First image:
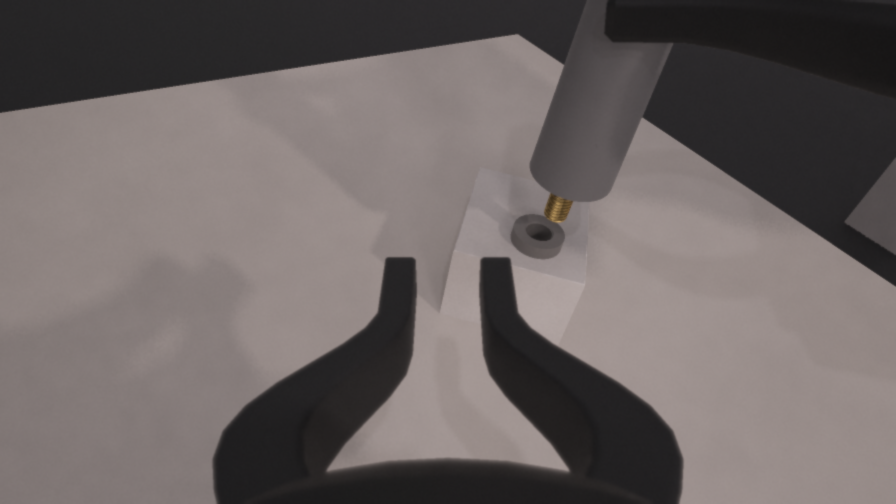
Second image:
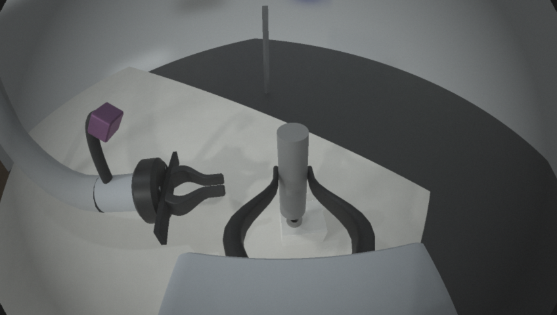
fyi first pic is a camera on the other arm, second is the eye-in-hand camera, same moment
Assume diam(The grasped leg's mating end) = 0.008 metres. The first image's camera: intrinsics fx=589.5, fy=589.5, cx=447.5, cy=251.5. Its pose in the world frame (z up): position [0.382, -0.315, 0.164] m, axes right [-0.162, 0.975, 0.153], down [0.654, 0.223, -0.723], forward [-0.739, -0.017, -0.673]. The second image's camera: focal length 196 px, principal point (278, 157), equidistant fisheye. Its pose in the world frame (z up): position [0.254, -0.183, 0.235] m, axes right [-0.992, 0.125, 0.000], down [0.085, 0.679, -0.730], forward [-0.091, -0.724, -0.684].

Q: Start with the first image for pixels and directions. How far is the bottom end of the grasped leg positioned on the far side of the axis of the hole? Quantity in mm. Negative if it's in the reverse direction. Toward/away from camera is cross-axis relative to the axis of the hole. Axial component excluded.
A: -3

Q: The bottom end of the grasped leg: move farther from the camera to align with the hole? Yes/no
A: Yes

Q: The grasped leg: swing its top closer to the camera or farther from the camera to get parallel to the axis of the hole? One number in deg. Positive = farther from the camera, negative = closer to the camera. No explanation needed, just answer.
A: 3

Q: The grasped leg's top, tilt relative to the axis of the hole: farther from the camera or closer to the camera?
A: Closer

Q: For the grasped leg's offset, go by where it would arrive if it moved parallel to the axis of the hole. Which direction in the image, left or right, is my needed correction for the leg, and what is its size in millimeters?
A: Left, 3 mm

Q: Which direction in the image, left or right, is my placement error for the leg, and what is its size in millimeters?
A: Right, 3 mm
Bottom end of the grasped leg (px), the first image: (555, 214)
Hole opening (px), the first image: (539, 231)
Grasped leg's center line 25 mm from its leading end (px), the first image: (578, 153)
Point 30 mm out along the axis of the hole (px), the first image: (564, 158)
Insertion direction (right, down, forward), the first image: [-0.15, 0.72, 0.67]
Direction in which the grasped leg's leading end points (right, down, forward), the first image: [-0.15, 0.68, 0.71]
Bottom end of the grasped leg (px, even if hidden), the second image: (292, 216)
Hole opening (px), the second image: (294, 218)
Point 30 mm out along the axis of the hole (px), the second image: (296, 204)
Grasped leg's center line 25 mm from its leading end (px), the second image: (292, 204)
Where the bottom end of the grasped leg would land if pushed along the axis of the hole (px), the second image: (292, 221)
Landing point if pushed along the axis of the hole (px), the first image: (546, 238)

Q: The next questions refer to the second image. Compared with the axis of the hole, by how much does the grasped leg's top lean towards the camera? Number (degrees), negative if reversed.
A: 1

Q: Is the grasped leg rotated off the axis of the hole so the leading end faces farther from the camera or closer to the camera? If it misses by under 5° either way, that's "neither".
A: neither

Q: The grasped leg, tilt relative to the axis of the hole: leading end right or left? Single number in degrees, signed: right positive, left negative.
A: 3

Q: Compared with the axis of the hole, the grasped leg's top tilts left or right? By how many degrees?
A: 3° left

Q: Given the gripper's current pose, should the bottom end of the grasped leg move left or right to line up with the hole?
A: Right
